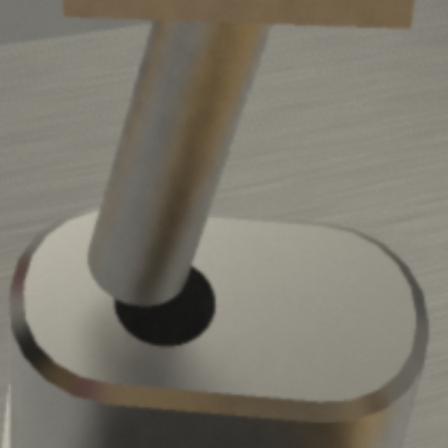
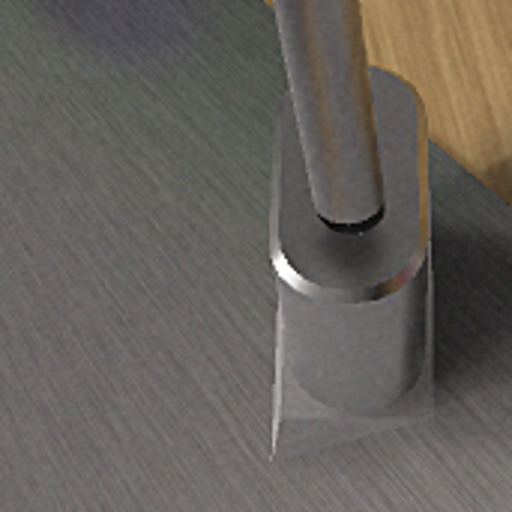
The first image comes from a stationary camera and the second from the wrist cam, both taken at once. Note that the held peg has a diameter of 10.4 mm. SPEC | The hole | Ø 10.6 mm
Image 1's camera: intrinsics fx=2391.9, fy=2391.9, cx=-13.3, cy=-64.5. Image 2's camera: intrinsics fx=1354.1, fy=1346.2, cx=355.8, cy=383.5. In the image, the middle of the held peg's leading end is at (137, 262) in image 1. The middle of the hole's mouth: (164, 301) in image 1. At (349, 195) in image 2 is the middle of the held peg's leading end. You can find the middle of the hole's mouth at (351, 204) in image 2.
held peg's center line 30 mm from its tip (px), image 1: (196, 74)
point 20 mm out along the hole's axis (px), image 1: (174, 194)
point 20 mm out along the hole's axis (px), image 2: (345, 125)
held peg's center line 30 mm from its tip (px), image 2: (323, 40)
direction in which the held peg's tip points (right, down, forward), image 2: [0.10, 0.53, 0.84]
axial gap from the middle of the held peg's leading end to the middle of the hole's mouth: 7 mm
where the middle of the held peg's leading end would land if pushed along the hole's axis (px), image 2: (350, 221)
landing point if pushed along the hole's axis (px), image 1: (135, 299)

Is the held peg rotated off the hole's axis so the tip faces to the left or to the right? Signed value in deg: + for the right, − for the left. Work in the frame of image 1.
-7.7

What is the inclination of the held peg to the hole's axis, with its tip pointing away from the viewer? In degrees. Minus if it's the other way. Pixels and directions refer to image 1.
-4.2

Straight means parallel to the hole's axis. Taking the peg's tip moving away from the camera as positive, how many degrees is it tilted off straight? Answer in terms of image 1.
-4.2°

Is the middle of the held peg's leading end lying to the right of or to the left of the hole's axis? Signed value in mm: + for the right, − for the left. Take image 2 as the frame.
0

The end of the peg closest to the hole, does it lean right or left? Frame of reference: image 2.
It leans right.
